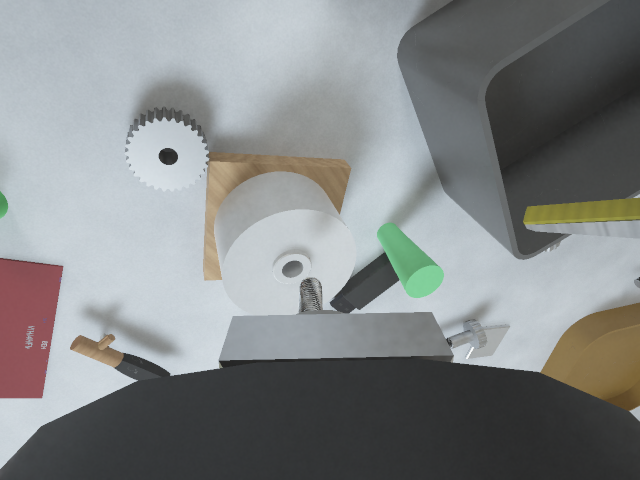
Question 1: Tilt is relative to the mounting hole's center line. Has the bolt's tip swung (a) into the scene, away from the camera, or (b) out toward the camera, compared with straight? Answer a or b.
a
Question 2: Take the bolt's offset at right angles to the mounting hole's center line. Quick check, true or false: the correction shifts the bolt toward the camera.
False
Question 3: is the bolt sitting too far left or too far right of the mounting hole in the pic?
too far right
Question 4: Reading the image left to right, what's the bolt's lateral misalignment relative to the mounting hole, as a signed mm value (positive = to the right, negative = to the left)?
+3.7 mm
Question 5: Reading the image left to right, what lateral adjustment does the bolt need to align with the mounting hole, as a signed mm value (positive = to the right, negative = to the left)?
-3.7 mm
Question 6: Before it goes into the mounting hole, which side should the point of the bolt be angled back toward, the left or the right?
It should be angled back toward the left.
